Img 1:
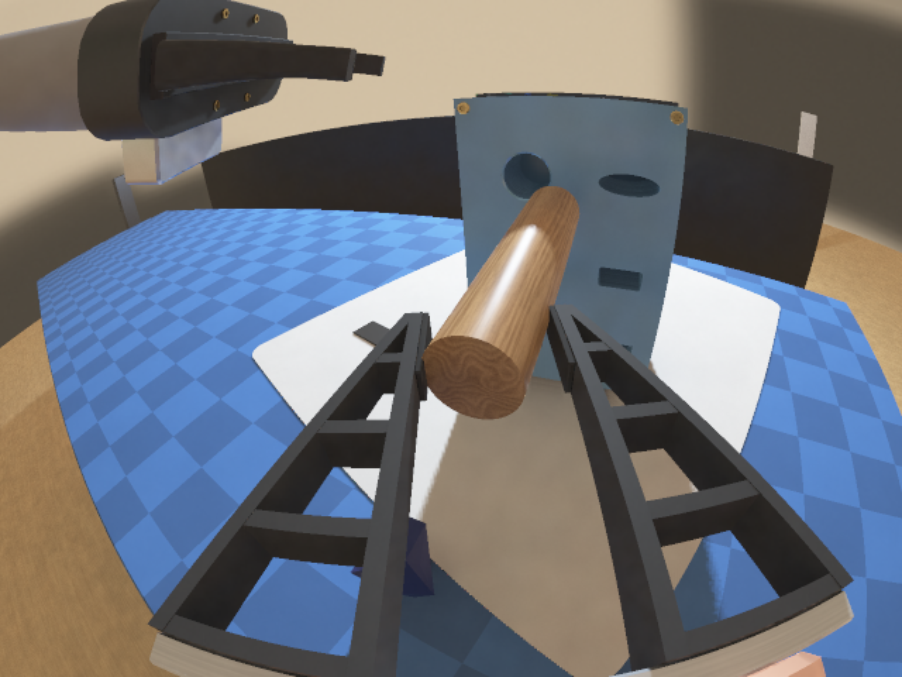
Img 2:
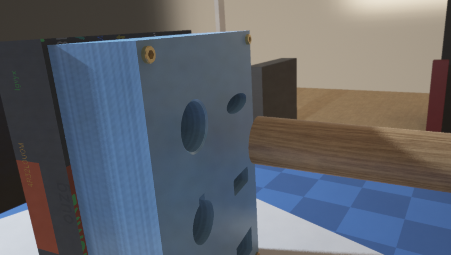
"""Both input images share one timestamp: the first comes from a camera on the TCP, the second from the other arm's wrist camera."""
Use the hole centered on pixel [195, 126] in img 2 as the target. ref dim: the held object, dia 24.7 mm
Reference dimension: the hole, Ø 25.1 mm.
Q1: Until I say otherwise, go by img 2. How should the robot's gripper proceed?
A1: Tilt the held object's back end 2° toward the top of the picture, pivoting on its leading end. Shift the held object 4 mm toward the top of the picture and 20 mm nearer to the camera. Then slide it straight in.
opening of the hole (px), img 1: [526, 176]
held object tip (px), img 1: [553, 211]
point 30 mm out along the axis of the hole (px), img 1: [513, 189]
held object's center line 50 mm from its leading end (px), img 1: [533, 254]
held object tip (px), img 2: [256, 139]
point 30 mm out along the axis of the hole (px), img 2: [253, 130]
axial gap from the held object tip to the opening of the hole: 25 mm
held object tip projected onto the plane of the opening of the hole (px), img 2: [213, 136]
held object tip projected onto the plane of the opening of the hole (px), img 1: [560, 198]
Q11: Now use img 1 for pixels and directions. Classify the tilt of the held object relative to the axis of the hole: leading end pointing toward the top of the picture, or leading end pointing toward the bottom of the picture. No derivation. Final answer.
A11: up
